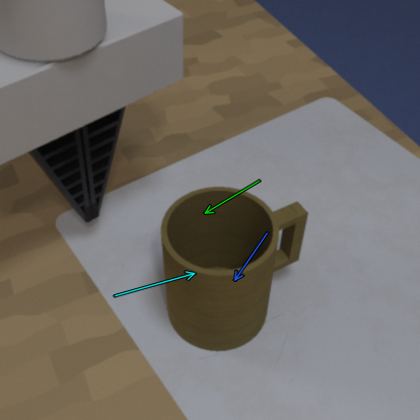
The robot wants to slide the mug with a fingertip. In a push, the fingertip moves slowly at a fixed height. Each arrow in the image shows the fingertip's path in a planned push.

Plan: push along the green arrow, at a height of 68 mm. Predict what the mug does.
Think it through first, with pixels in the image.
The push goes from (259, 180) to (205, 213).
In the image, it goes mostly left.
The center of mass is at (226, 271). Projected to the push's height, it's at (228, 240).
The push's line passes above the center of mass.
Pushing left, above the center of mass, turns it counterclockwise.
Answer: It slides, and turns counterclockwise by about 35° (seen from above).
